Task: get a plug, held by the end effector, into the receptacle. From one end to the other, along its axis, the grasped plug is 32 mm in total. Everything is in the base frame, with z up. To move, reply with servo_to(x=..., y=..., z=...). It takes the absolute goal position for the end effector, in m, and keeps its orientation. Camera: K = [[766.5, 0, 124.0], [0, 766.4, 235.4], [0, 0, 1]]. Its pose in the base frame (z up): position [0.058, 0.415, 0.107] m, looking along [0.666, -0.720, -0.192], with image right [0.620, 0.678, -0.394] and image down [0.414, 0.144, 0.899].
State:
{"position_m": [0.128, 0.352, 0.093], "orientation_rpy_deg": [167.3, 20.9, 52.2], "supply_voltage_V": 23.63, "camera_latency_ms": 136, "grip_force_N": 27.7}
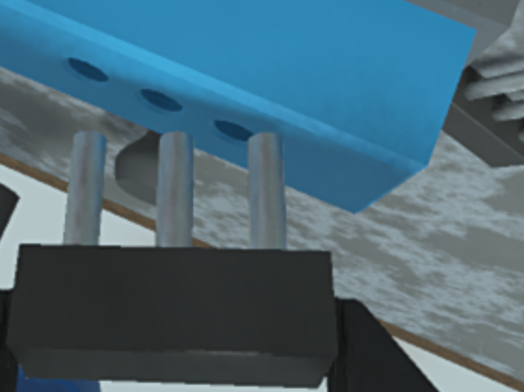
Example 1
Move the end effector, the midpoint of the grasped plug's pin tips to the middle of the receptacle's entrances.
servo_to(x=0.131, y=0.343, z=0.086)
